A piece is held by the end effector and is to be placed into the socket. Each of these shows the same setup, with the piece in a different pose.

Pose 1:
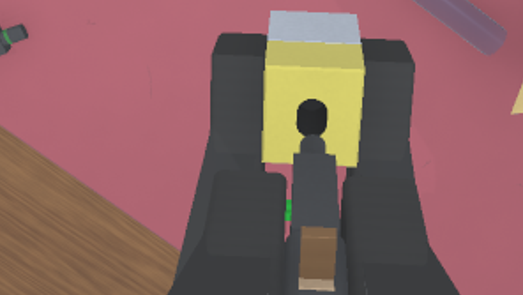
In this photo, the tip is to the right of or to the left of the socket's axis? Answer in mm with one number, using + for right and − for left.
0
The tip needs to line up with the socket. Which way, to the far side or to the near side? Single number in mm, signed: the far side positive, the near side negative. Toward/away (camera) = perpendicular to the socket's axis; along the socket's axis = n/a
0
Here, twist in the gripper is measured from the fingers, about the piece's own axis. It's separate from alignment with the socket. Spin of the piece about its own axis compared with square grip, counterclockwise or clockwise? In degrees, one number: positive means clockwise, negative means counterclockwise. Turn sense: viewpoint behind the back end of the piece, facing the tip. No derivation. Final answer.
0
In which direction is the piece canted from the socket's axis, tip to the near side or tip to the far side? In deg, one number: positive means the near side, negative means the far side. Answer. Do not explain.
0
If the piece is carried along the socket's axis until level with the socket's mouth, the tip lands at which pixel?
[311, 118]
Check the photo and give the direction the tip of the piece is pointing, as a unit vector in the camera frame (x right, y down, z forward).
[0.04, -0.38, 0.92]

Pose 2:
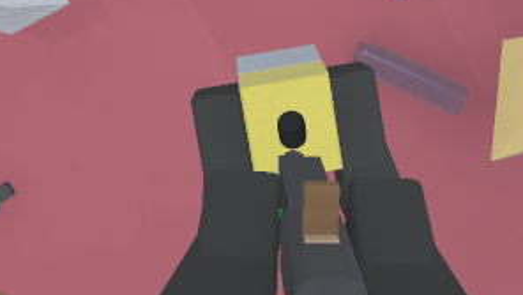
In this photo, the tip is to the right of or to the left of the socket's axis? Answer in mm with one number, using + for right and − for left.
-1
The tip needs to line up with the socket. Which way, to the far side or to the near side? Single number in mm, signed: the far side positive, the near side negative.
+1
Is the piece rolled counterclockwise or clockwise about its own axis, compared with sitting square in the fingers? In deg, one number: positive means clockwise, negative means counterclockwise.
-1
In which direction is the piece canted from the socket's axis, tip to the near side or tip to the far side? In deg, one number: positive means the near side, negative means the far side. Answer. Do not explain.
-1
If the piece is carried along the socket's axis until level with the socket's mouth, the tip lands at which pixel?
[283, 127]
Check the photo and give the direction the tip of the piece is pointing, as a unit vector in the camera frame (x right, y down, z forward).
[-0.05, -0.18, 0.98]

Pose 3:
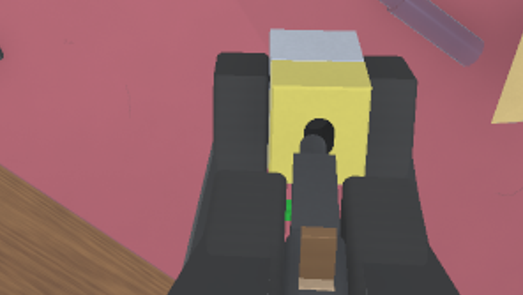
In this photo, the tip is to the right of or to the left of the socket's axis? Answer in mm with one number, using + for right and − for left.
-1
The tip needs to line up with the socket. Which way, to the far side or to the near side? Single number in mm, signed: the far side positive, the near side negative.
+3
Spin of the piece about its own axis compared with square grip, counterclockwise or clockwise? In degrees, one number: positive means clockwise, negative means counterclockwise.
0
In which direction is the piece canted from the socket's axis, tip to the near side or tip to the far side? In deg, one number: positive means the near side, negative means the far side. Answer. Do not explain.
0
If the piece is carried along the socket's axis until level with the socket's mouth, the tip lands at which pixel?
[309, 123]
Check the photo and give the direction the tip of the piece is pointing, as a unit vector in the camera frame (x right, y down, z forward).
[0.04, -0.38, 0.92]

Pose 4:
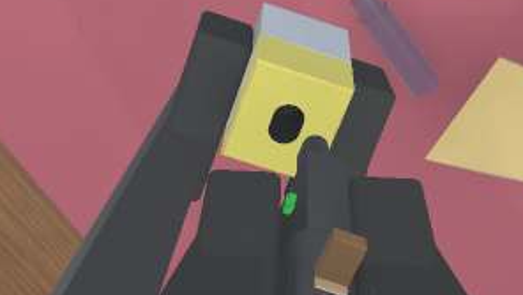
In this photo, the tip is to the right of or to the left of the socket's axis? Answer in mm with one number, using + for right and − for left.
+4
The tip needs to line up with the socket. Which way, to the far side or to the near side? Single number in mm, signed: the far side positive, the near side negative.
-2
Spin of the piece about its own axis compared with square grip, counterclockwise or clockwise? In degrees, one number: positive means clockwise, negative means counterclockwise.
+19
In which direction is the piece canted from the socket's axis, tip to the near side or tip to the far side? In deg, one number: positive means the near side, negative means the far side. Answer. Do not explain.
0
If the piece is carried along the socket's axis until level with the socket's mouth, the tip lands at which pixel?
[312, 133]
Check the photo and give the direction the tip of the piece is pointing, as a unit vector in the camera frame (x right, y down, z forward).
[0.04, -0.38, 0.92]

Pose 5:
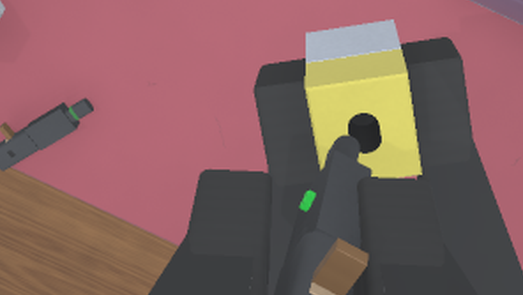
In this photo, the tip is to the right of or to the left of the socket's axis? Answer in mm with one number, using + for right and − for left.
-3
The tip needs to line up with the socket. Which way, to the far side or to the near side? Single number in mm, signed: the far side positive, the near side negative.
0
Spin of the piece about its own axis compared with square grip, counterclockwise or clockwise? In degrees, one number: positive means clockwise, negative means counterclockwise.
+25
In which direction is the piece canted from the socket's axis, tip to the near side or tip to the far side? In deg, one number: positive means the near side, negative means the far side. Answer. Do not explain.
+3
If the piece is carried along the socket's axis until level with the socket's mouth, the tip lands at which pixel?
[342, 132]
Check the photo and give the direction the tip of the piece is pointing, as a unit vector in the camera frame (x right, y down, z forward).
[0.20, -0.40, 0.89]

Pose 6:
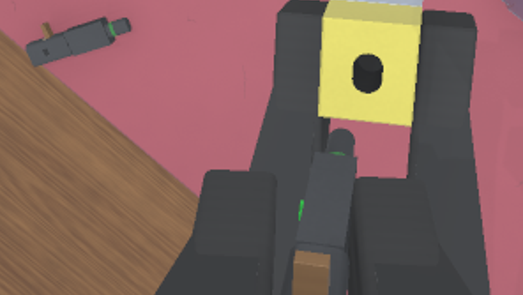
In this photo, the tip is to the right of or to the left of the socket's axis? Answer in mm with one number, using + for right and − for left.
-1
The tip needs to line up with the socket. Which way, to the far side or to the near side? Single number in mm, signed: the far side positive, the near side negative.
-5
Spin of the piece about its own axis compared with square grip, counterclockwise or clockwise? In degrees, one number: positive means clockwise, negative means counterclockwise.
-1
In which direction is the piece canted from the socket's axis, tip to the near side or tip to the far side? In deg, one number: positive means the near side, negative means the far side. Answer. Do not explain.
+9
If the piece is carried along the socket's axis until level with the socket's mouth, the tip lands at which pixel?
[352, 97]
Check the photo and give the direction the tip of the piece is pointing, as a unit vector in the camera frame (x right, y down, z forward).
[0.18, -0.49, 0.85]

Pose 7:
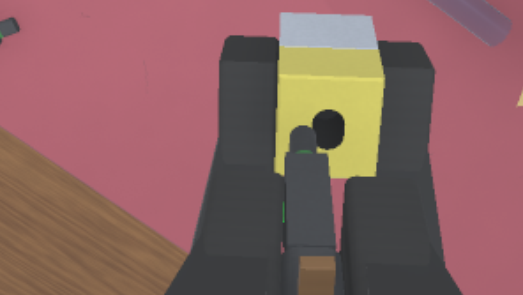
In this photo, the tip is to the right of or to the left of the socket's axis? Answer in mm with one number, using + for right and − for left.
-4
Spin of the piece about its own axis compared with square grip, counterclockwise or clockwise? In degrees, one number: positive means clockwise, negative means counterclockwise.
0
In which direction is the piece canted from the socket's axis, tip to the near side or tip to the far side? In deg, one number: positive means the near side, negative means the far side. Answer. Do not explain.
+7
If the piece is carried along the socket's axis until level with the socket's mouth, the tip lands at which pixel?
[302, 130]
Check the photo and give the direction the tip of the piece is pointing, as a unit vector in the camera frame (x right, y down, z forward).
[0.00, -0.51, 0.86]

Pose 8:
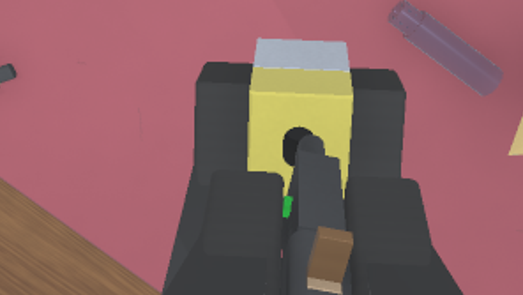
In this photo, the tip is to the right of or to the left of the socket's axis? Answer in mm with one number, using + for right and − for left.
+2
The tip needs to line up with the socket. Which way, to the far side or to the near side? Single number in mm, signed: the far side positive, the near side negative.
+1
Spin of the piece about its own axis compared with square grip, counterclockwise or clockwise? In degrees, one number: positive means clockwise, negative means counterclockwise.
+10
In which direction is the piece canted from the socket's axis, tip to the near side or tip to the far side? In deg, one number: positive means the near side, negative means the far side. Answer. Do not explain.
+4
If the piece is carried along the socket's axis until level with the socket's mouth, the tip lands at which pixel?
[309, 139]
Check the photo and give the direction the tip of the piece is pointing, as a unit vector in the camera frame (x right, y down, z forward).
[0.03, -0.39, 0.92]
